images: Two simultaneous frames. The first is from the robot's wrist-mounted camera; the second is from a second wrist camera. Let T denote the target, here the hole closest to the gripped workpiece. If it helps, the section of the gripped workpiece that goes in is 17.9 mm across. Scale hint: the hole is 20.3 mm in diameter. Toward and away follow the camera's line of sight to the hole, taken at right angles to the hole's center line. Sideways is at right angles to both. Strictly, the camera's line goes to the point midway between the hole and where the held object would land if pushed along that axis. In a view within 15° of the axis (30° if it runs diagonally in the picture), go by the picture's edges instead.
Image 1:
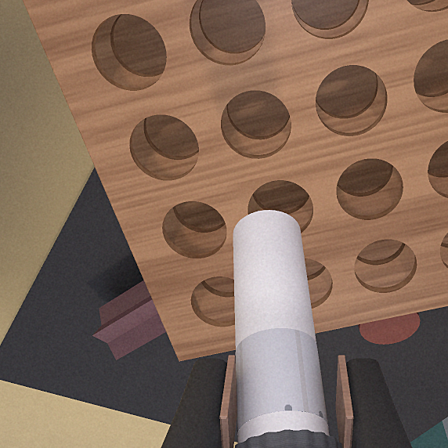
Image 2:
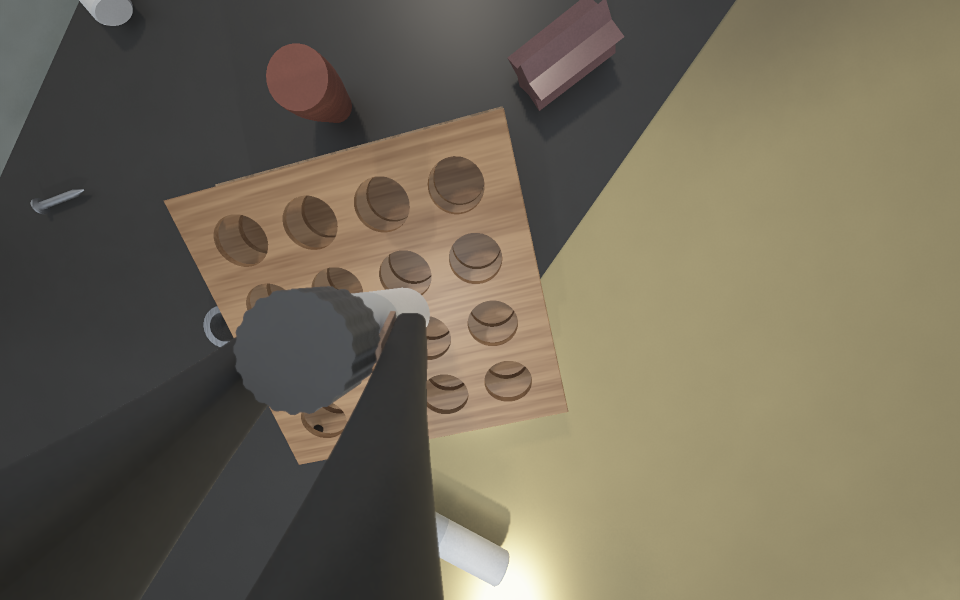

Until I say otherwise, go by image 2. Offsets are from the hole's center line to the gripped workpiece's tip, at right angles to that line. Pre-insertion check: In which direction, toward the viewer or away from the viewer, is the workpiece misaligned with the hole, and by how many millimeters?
Away from the viewer, 3.2 mm
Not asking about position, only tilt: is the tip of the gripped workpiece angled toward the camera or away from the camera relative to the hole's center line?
away
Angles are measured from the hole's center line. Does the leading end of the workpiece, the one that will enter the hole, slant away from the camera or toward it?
away
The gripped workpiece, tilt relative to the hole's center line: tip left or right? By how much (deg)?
right, 12.5°
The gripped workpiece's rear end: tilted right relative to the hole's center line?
no
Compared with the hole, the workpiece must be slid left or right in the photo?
Left
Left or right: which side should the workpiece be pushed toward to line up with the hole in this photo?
left
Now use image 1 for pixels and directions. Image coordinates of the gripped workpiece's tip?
[266, 231]
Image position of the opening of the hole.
[280, 210]
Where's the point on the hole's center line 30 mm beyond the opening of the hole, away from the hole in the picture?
[279, 259]
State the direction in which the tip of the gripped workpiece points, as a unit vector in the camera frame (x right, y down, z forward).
[-0.08, -0.71, 0.70]
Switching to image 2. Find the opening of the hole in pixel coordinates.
[405, 275]
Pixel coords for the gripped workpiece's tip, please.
[404, 313]
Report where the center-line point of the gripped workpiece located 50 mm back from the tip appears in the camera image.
[347, 333]
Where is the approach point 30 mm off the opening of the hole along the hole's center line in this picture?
[389, 306]
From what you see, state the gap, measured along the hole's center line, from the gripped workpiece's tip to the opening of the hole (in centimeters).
2.42 cm
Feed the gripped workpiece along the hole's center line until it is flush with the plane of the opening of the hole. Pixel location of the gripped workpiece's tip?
[414, 288]
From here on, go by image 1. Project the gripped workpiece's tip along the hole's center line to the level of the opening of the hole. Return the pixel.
[269, 195]
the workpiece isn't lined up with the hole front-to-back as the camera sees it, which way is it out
forward, toward the camera
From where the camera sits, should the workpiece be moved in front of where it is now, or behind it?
behind
